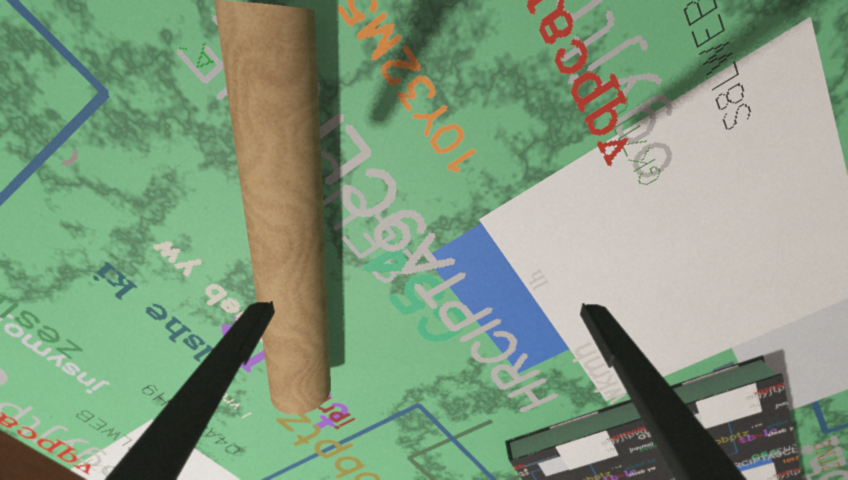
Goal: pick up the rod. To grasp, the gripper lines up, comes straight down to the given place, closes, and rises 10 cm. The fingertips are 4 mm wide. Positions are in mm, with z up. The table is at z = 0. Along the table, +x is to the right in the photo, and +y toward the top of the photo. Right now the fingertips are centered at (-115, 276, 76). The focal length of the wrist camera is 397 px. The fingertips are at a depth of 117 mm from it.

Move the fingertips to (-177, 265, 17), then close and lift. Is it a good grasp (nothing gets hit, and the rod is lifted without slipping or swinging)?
Yes

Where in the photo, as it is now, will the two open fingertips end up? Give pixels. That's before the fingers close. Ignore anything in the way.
(184, 243) and (389, 244)

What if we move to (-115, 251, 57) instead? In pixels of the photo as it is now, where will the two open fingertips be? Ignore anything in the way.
(303, 330) and (550, 332)

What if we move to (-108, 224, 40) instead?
(338, 352) and (546, 354)

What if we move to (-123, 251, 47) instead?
(290, 313) and (522, 315)

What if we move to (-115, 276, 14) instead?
(323, 220) and (531, 221)

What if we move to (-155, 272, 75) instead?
(146, 313) and (444, 315)

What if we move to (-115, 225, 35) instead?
(325, 344) and (528, 346)
